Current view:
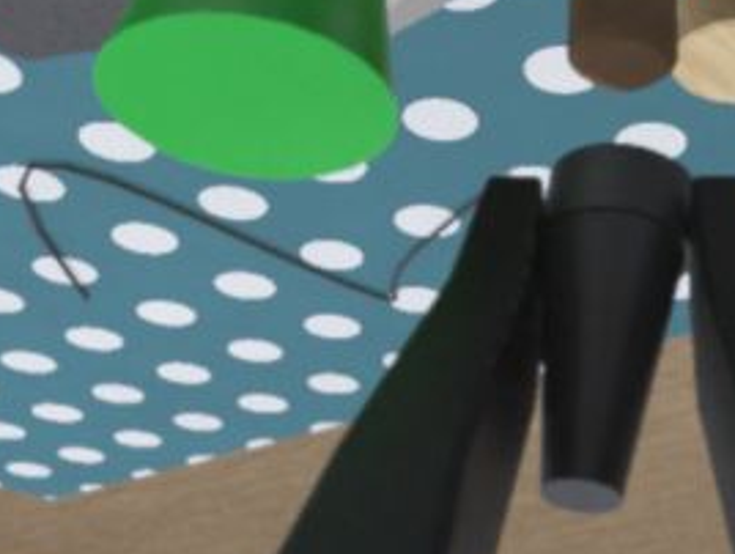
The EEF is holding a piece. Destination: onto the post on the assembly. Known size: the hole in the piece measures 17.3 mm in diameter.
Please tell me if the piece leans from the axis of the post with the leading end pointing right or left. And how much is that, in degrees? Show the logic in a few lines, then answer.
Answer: Leading end at [623, 187]
30 mm back along its center line: [597, 376]
If it were straight, that would be at [623, 387]
The difference has a component of 25.4 px left
At about 7.78 px/mm, that's 25.4 / 7.78 = 3.3 mm
Its back end leans asin(3.3 / 30) = 6° that way, so its leading end points right
Answer: 6° right

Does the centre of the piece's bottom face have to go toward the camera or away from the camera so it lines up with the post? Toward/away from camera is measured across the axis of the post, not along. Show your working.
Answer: Leading end at [623, 187], post at [622, 67]
Gap along the axis ≈ 19.8 mm
Pushed straight on, it lands at [623, 75]
Its miss has a component of 8.4 px away from the camera
Scale that way ≈ 3.88 px/mm
Offset = 8.4 / 3.88 = 2.2 mm
Answer: toward

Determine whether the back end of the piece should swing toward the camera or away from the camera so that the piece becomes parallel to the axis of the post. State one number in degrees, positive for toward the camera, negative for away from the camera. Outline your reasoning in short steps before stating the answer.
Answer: If it were straight, the piece would be seen about 60° from end-on
It's seen about 54° from end-on
Its back end leans 60 - 54 = 6° toward the camera, so its leading end points away from the camera
Answer: -6
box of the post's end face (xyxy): [579, 40, 666, 91]
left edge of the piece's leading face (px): [548, 181]
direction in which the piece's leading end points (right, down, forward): [0.11, -0.78, 0.62]
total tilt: 9°
